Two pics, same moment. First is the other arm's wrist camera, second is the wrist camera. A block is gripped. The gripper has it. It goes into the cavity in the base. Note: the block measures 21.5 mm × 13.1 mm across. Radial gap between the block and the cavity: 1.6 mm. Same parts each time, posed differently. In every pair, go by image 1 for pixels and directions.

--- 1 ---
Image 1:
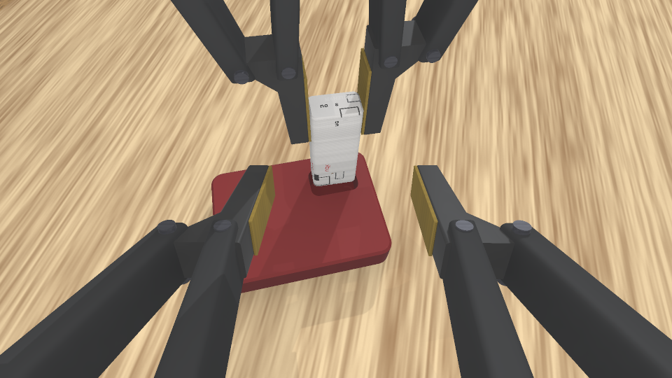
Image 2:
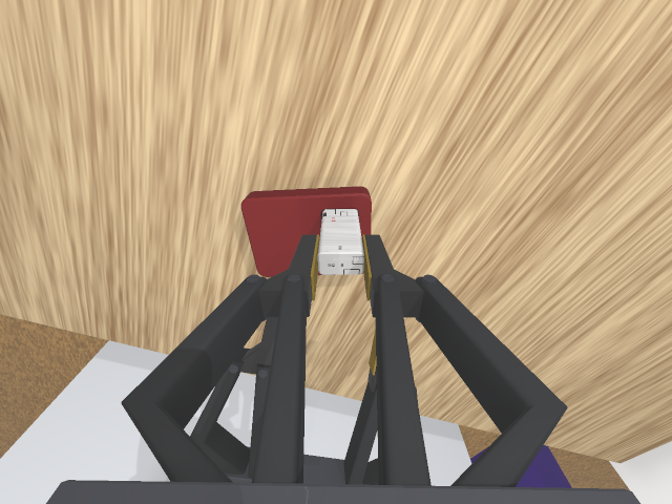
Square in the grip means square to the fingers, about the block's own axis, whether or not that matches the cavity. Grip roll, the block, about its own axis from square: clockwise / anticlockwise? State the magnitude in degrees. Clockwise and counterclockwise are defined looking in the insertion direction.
0°
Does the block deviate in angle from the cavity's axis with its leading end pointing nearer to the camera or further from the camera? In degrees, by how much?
0°
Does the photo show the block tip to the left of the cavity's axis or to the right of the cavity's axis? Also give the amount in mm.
0 mm
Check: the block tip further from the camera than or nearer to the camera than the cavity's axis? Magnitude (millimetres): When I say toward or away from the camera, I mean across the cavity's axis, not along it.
2 mm further
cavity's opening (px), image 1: (333, 179)
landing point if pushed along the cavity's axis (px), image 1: (332, 176)
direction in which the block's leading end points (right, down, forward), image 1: [-0.03, 0.51, 0.86]

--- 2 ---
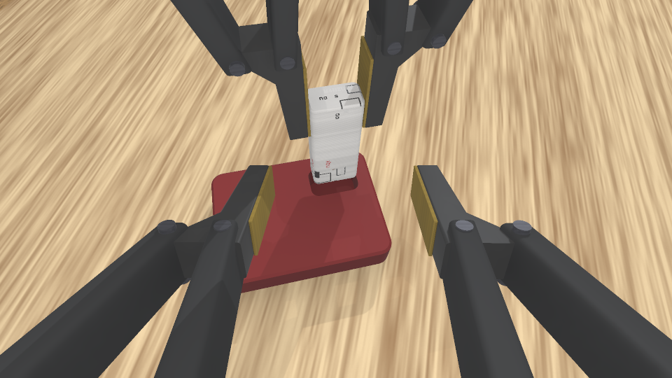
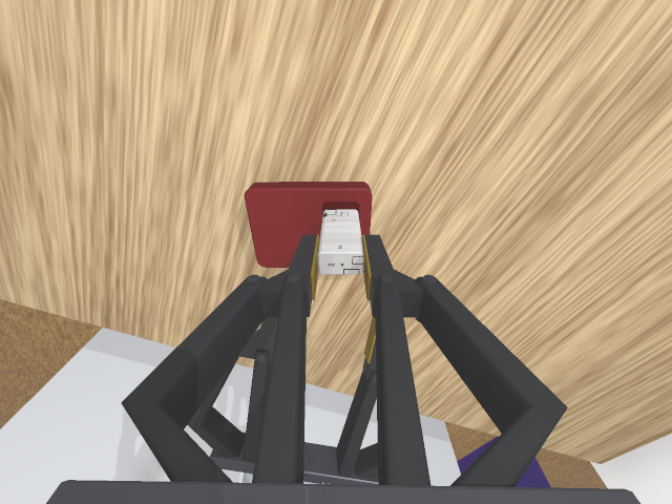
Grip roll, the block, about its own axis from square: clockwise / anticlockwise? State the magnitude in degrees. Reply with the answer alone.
0°
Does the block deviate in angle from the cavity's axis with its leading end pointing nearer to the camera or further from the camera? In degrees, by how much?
0°
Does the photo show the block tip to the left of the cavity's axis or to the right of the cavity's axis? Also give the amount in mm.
0 mm
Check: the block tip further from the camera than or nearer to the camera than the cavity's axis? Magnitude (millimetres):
0 mm
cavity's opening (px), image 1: (333, 179)
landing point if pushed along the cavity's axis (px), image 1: (333, 179)
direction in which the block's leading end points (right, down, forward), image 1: [-0.02, 0.51, 0.86]

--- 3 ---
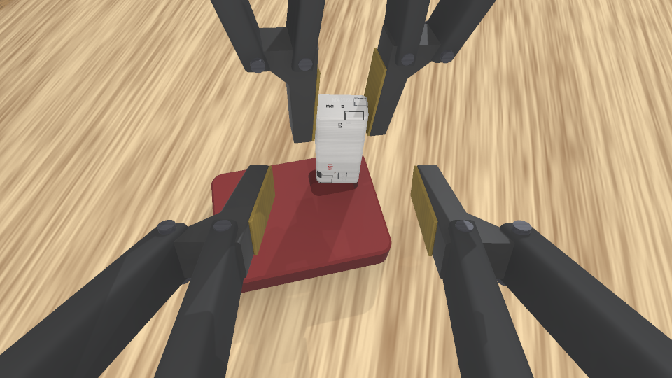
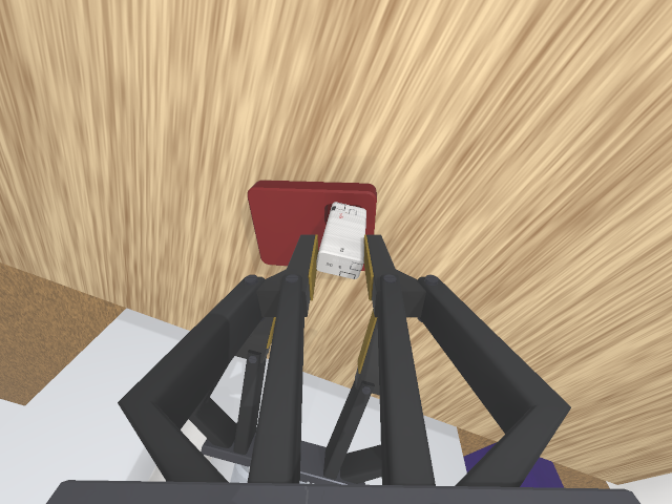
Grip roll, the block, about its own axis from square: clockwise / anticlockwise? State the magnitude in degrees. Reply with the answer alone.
12° clockwise
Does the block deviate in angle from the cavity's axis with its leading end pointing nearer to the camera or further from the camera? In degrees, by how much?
2° further
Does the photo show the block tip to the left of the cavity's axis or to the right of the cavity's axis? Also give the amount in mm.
2 mm right
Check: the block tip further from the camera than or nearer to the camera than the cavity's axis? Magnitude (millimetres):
3 mm further
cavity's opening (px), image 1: (333, 179)
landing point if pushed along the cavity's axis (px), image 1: (337, 174)
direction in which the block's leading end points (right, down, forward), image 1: [-0.03, 0.49, 0.87]
